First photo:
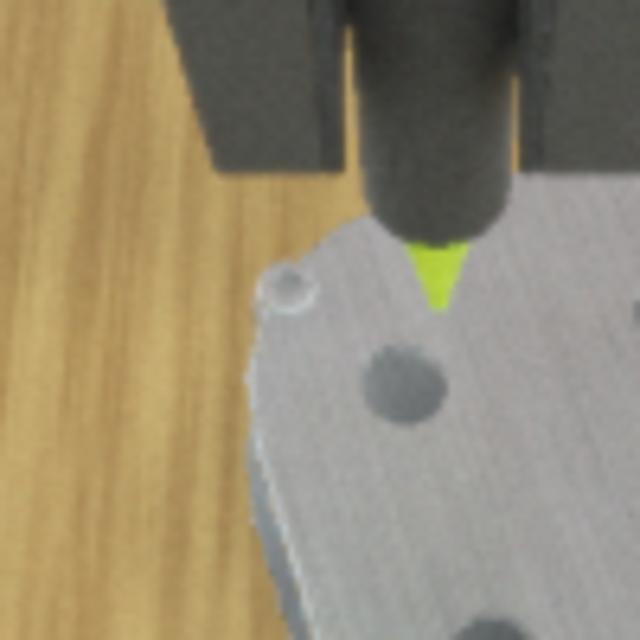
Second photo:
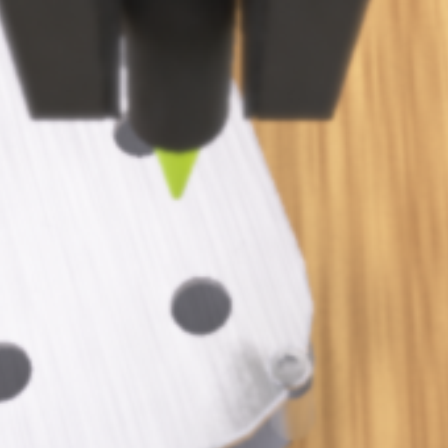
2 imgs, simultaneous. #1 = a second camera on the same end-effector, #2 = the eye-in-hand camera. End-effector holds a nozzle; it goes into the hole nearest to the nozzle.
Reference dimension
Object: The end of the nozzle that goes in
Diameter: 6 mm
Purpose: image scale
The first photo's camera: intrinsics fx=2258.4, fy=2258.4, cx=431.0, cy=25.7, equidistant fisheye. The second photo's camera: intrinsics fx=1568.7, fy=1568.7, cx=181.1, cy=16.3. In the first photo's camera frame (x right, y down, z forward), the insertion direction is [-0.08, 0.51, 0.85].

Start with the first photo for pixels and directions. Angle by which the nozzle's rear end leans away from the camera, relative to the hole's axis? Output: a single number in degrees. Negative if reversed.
-1

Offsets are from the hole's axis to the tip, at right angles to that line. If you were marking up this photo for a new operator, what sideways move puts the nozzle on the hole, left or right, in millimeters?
Left, 1.2 mm

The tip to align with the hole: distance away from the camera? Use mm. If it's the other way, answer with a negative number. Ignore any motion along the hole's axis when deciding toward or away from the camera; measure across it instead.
2.7

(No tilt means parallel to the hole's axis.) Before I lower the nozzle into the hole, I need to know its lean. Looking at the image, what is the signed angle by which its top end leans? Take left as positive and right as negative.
5°

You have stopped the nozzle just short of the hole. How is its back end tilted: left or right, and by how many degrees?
Left, 5°
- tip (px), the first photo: (438, 301)
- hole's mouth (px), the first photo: (404, 383)
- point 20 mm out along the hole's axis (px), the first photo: (426, 272)
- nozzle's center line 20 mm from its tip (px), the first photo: (436, 160)
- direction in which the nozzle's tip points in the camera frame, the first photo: [0.01, 0.51, 0.86]
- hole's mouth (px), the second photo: (200, 305)
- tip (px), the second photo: (176, 194)
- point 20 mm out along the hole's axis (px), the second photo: (185, 228)
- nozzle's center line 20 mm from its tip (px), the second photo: (178, 92)
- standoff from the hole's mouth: 21.6 mm
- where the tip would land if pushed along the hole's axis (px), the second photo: (194, 280)
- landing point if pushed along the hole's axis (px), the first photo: (413, 419)
